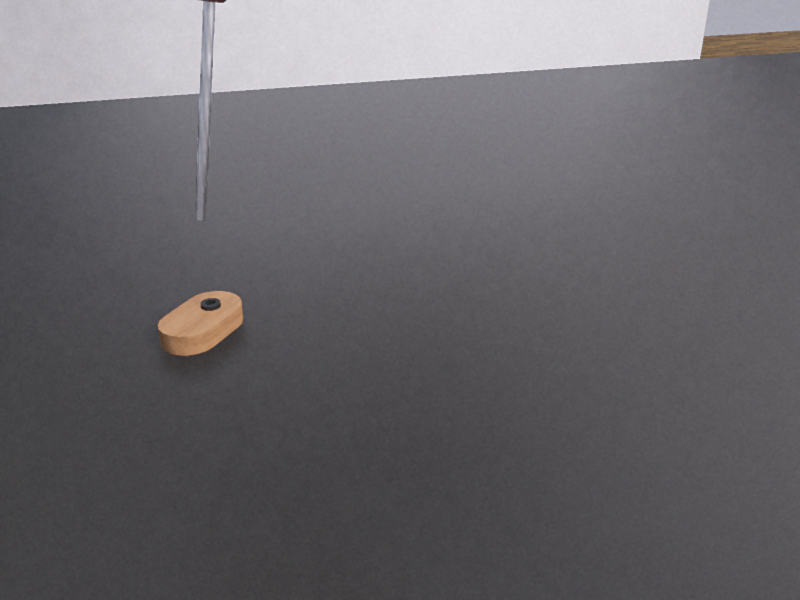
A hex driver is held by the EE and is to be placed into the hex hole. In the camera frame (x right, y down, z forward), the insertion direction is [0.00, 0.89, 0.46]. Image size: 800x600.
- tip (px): (200, 219)
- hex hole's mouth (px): (210, 302)
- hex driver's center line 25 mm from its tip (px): (203, 132)
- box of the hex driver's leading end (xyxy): [194, 218, 205, 221]
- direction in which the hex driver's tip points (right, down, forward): [-0.13, 0.93, 0.35]
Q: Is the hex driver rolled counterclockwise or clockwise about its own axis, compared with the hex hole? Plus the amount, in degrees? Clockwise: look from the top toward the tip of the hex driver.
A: Unclear from this view: somewhere between 16 deg clockwise and 25 deg counterclockwise. I'd look again from closer, or from another side.
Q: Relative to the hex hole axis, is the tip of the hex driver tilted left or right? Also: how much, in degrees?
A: 9 deg left
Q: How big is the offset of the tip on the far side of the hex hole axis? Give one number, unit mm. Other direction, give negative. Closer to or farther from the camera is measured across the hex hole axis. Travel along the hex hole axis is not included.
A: -0.1
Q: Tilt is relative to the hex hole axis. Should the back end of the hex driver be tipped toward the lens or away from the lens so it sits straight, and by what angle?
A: Toward the lens, 5°
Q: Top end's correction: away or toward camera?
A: toward
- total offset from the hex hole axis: 0.1 mm
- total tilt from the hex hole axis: 10 deg
